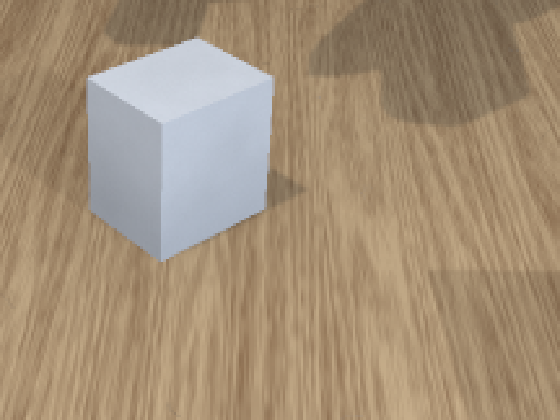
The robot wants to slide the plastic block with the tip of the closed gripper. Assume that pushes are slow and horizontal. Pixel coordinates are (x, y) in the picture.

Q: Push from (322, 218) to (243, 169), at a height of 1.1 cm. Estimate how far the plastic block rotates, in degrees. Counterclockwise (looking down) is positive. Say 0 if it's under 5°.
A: 26
